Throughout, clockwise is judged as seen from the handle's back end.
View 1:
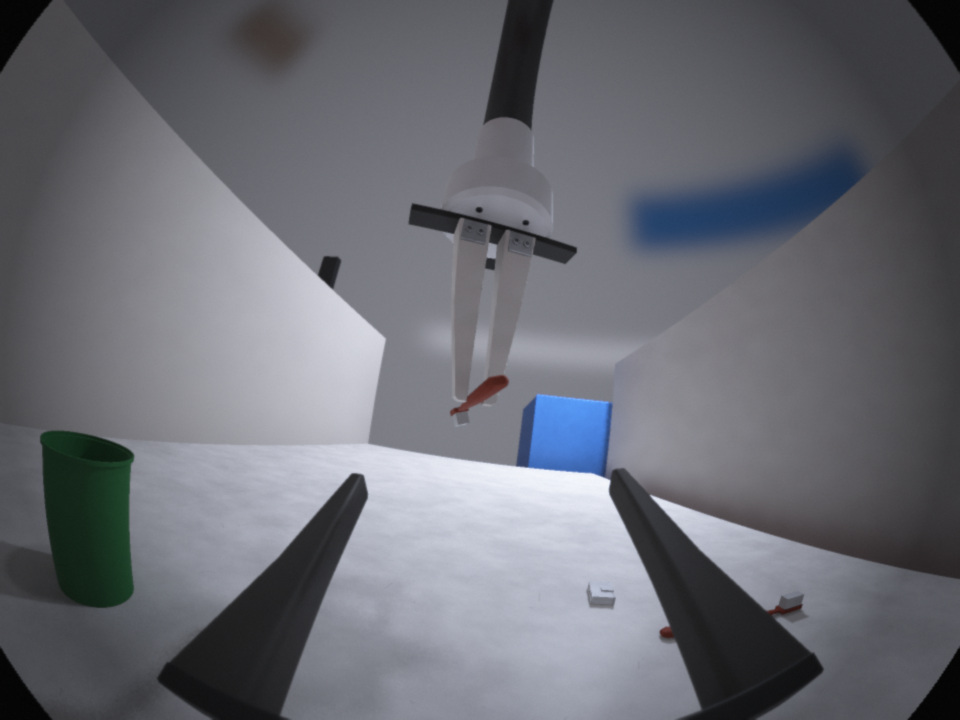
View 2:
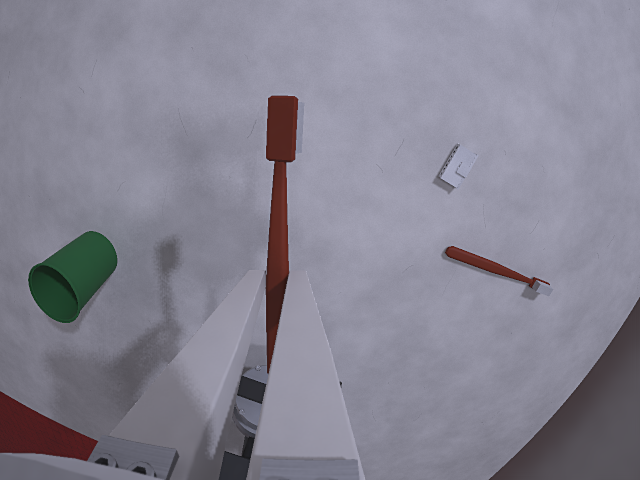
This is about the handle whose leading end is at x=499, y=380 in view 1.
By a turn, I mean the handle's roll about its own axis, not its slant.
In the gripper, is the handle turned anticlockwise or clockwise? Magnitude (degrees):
clockwise, 19.3 deg
